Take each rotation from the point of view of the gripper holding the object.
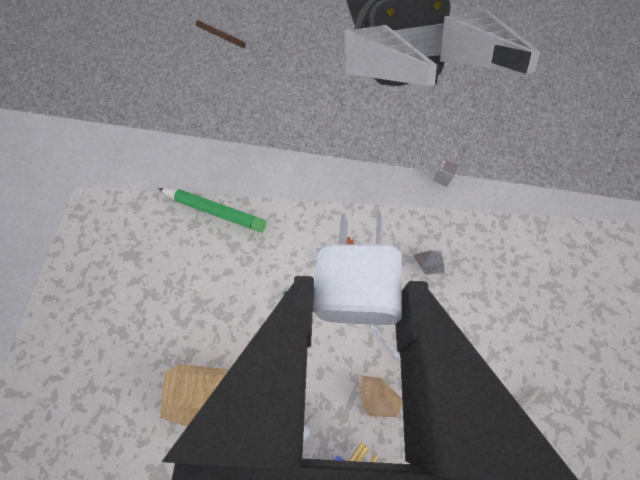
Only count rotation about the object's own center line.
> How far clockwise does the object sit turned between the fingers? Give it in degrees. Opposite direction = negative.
-15
